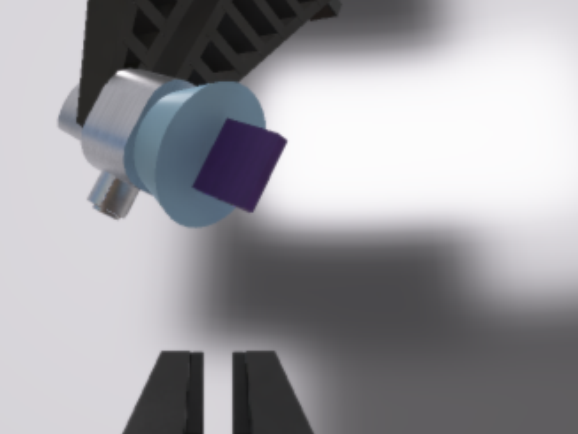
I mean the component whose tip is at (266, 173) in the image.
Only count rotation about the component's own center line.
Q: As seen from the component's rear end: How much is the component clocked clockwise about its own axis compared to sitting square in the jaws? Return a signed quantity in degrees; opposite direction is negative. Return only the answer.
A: 10.6
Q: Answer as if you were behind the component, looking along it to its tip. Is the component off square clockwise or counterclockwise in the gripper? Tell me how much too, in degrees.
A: clockwise, 10.6 deg
